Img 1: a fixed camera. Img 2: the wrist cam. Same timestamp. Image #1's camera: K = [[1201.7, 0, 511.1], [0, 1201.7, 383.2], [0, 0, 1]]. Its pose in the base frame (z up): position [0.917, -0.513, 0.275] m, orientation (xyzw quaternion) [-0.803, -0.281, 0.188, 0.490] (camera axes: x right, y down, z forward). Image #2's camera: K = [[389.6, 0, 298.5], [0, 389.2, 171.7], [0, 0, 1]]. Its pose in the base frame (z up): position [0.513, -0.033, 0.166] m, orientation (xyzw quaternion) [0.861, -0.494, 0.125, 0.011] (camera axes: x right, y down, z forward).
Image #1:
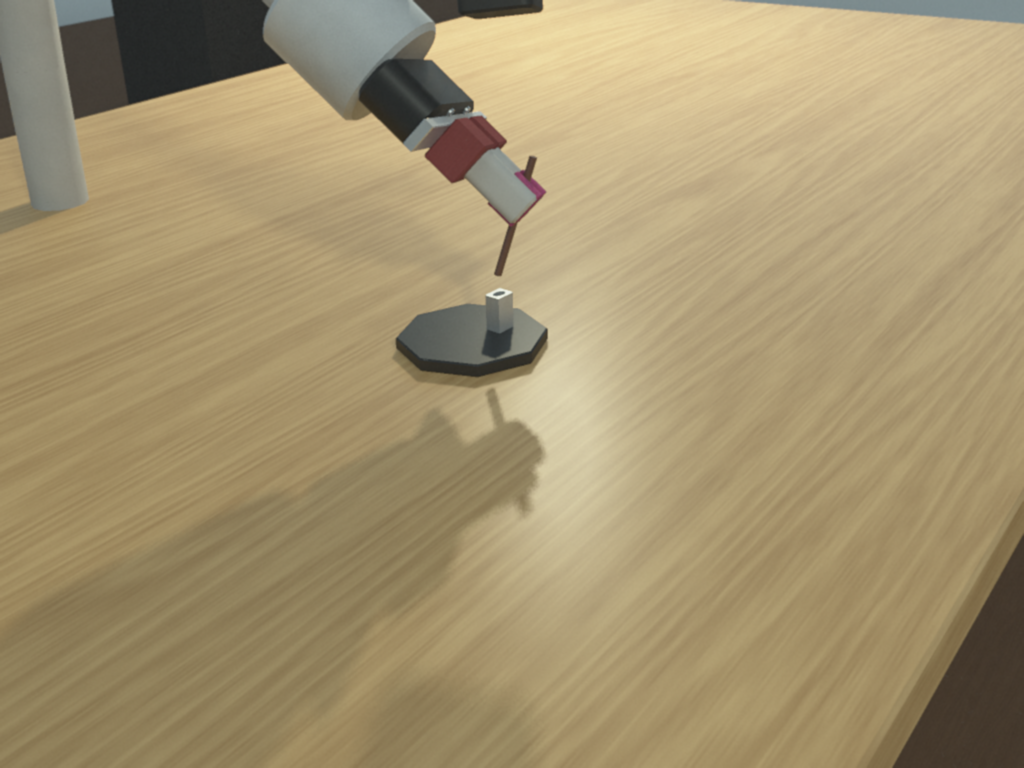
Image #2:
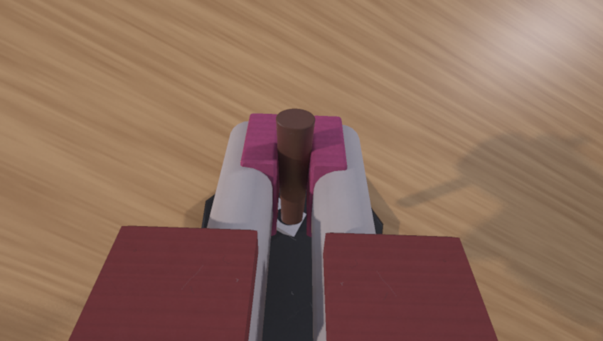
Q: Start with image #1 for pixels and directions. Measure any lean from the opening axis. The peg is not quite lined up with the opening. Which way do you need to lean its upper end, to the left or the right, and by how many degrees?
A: To the left, 18°

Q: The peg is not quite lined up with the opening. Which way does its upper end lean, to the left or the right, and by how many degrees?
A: To the right, 18°

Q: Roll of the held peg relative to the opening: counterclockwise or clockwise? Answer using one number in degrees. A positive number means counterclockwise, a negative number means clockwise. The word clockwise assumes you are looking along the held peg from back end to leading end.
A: +26

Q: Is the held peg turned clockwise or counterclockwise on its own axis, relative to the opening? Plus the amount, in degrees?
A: 26 degrees counterclockwise

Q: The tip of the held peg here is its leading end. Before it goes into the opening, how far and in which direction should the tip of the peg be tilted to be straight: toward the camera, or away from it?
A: 8° away from the camera

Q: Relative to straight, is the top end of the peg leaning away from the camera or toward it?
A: It leans 8 degrees away from the camera.

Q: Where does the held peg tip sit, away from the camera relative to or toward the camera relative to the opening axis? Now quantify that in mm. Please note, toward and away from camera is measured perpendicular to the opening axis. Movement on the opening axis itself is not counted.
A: 0 mm
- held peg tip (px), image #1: (497, 274)
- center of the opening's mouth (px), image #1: (499, 293)
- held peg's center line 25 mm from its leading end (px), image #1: (511, 230)
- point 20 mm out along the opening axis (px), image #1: (497, 258)
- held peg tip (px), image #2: (291, 218)
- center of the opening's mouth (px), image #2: (286, 217)
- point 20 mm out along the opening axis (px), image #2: (298, 217)
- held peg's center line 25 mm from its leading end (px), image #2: (292, 193)
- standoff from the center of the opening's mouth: 11 mm
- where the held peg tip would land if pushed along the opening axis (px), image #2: (285, 218)
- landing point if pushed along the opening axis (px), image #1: (498, 293)

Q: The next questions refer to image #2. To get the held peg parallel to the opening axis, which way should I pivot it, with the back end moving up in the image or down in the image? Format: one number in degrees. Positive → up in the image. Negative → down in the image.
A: -16

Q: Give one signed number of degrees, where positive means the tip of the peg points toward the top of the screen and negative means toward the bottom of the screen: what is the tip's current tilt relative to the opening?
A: -16

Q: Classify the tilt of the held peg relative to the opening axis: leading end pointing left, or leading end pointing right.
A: right
